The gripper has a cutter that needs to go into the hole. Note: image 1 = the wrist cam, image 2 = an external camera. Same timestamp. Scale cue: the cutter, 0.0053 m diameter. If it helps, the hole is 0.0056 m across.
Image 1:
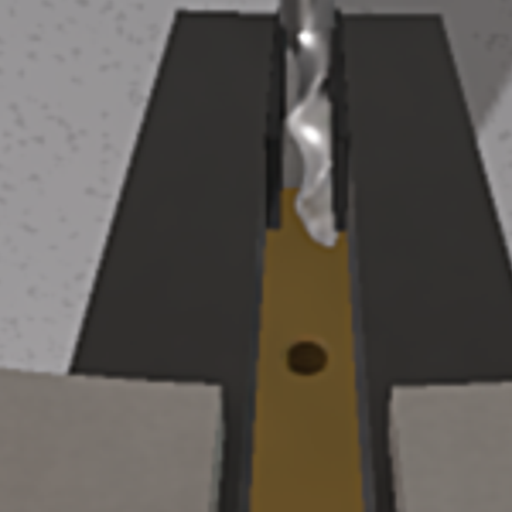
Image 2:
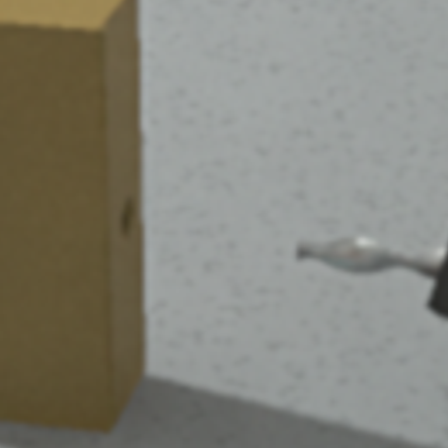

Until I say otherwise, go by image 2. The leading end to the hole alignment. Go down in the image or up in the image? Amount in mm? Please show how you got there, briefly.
Leading end at (297, 249), hole at (127, 219)
Gap along the axis ≈ 26.4 mm
Pushed straight in, it lands at (124, 232)
Its miss has a component of 14.2 px down in the image
Scale that way ≈ 6.68 px/mm
Offset = 14.2 / 6.68 = 2.1 mm
Final answer: Up, 2.1 mm
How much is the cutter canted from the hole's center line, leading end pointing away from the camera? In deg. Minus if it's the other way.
-2
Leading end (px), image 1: (320, 230)
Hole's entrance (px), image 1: (306, 355)
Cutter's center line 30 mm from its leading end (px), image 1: (308, 33)
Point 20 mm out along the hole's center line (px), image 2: (258, 231)
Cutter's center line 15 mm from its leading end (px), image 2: (398, 259)
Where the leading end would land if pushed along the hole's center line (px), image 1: (322, 347)
